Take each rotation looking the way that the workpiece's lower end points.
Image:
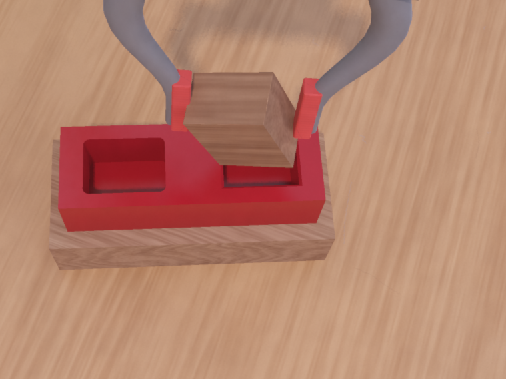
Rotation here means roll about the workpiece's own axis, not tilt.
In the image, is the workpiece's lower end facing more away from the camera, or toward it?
Away
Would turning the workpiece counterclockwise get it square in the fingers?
Yes
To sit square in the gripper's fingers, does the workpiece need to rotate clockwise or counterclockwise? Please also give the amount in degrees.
Counterclockwise, 9.0°
